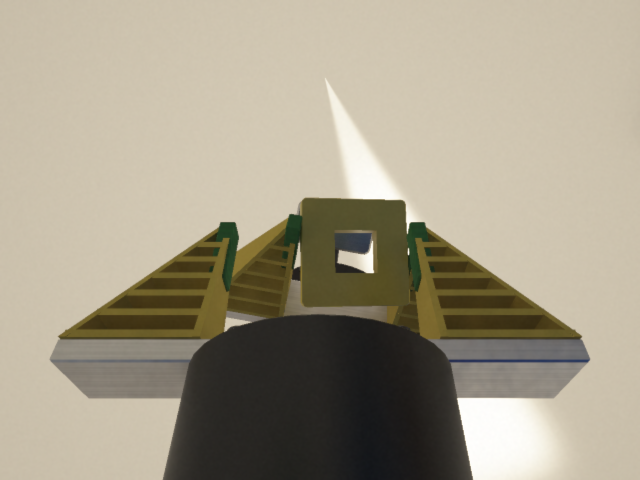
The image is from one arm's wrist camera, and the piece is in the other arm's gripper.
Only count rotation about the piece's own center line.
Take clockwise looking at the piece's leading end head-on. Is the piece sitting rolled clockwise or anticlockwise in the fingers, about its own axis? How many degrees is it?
11.2° anticlockwise
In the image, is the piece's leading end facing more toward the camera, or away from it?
Toward
